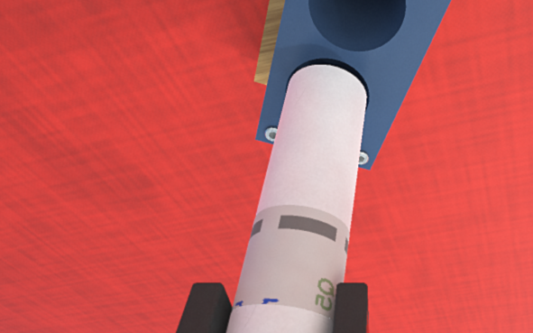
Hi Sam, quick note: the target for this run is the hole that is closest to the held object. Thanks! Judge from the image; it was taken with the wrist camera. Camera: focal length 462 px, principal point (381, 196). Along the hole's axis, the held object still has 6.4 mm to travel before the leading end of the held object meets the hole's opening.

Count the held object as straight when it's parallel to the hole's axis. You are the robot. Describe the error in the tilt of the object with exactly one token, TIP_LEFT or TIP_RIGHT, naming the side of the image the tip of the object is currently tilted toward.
TIP_RIGHT
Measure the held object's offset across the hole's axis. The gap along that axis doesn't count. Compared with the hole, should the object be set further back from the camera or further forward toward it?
Further back
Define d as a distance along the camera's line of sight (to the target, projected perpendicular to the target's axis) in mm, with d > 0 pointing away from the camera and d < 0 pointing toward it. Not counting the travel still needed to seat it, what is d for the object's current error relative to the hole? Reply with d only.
-6
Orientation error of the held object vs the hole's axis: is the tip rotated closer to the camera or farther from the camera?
Closer
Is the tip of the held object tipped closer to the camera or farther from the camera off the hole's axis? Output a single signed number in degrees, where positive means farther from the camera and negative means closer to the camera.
-12
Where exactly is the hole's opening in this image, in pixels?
(327, 95)
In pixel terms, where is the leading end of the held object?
(328, 92)
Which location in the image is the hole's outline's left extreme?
(285, 88)
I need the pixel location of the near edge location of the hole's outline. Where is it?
(332, 58)
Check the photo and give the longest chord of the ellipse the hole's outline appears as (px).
84 px
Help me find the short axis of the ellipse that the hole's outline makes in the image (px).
70 px
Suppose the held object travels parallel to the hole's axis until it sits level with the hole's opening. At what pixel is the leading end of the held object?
(329, 80)
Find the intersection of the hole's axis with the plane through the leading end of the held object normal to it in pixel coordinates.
(326, 108)
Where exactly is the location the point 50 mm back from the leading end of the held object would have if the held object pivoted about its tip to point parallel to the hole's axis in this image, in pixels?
(309, 222)
